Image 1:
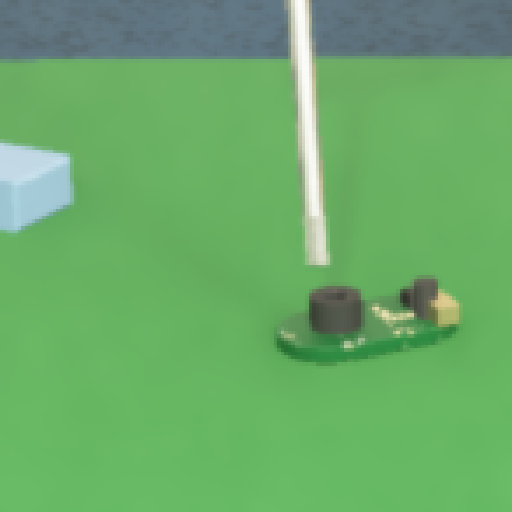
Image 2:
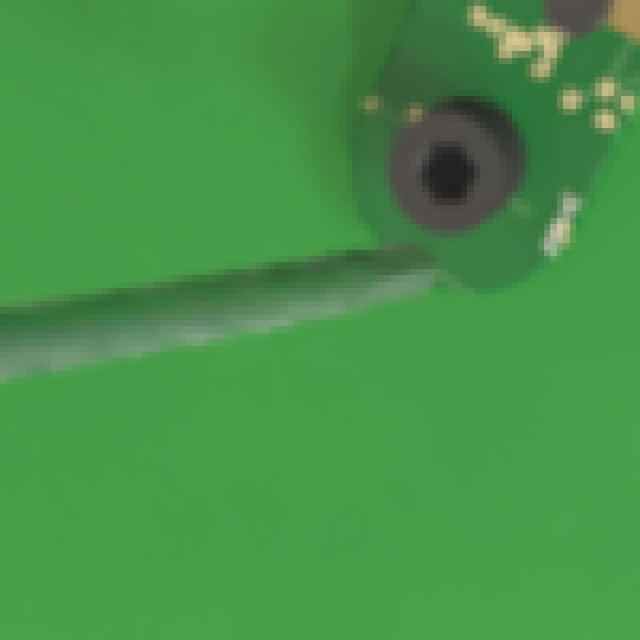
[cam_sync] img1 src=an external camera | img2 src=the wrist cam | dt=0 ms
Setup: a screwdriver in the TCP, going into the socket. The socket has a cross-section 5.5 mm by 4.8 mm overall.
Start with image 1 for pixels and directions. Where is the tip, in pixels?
[317, 265]

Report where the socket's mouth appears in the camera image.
[335, 294]

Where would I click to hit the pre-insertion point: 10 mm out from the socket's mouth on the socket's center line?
[334, 248]

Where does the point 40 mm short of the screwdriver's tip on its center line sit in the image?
[302, 62]

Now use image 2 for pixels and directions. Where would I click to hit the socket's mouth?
[445, 173]

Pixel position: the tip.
[416, 267]

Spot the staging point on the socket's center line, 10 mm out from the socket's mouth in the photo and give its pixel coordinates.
[405, 201]

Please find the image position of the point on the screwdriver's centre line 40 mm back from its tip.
[128, 321]

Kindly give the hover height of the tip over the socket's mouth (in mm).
8.3 mm

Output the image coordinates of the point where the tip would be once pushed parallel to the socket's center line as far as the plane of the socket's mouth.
[449, 242]

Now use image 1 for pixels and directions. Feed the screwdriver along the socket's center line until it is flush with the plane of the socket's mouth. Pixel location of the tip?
[318, 304]

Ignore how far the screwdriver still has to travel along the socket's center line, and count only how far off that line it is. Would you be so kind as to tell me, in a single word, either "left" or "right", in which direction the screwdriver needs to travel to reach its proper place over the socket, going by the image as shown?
right

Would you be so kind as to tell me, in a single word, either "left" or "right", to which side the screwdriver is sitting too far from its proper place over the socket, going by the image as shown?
left

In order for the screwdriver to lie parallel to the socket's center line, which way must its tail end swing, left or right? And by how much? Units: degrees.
Right, 3°

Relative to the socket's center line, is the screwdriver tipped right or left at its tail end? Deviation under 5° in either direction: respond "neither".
neither

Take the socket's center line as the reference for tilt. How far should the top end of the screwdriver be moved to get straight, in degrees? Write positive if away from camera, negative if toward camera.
-13°

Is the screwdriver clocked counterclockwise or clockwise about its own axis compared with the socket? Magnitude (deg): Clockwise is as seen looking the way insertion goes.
Can't tell exactly from this view: probably between 2° clockwise and 28° counterclockwise. I'd look again from closer, or from another side.

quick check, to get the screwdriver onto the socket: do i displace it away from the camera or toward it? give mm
away from the camera, 5.0 mm

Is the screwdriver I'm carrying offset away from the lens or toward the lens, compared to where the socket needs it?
It's offset toward the lens.

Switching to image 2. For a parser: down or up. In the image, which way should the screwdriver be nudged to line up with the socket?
up

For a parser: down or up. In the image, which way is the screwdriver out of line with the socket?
down
